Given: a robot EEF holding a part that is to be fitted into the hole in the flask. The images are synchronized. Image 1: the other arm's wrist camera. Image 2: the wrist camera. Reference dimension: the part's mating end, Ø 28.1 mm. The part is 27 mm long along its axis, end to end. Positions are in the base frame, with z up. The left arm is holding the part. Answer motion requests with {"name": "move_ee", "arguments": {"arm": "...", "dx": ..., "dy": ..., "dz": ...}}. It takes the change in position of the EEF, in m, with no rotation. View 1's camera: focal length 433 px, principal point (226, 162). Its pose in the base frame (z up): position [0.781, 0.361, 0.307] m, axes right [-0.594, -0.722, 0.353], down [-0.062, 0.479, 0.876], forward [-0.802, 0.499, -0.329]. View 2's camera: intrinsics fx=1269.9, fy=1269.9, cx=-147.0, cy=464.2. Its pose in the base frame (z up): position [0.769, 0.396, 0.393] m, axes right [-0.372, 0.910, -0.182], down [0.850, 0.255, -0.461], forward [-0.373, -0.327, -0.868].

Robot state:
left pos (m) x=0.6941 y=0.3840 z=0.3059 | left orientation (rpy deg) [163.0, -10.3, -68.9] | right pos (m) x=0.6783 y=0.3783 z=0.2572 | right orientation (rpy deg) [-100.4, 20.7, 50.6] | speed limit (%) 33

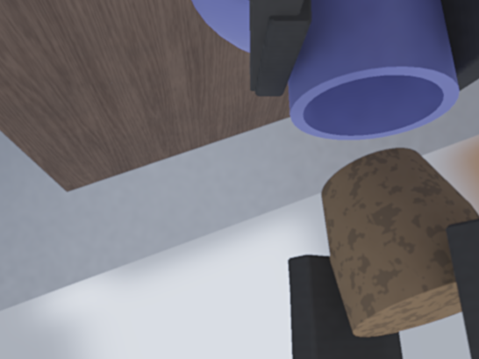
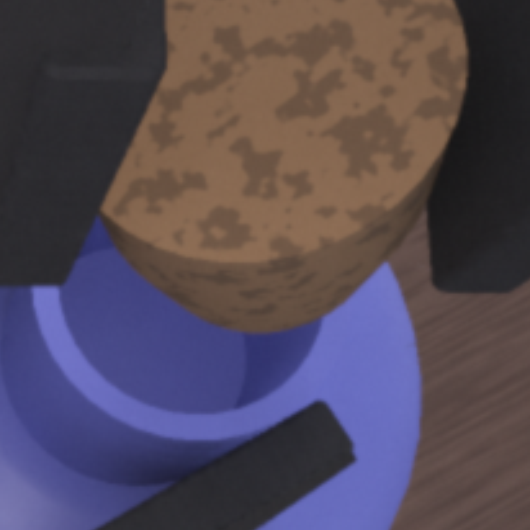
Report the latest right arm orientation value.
[-100.4, 20.7, 50.6]
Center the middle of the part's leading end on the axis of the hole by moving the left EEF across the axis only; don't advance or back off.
{"name": "move_ee", "arguments": {"arm": "left", "dx": 0.0019, "dy": -0.0024, "dz": 0.0003}}
